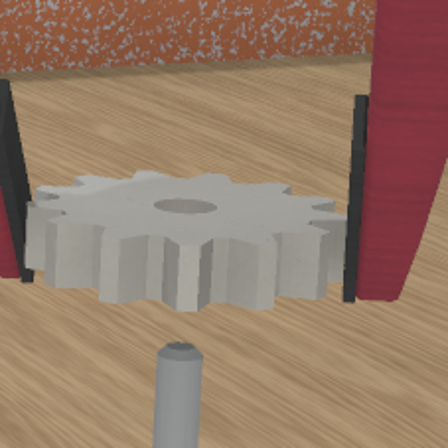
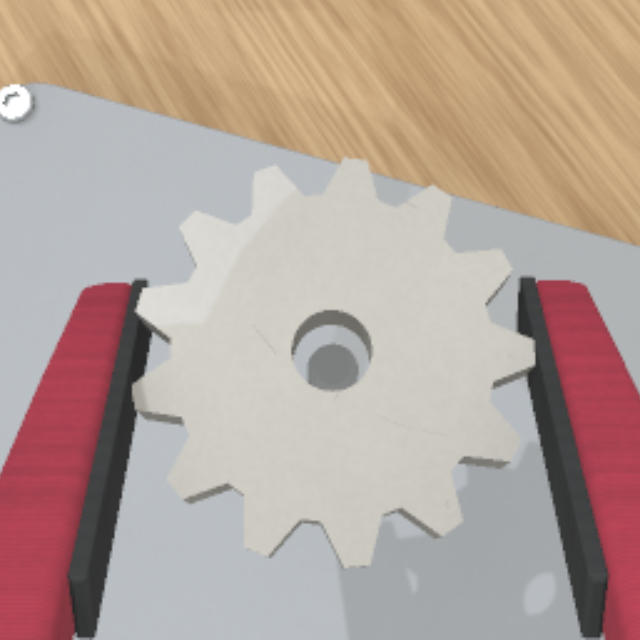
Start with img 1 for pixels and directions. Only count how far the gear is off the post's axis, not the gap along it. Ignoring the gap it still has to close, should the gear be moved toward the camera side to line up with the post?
No
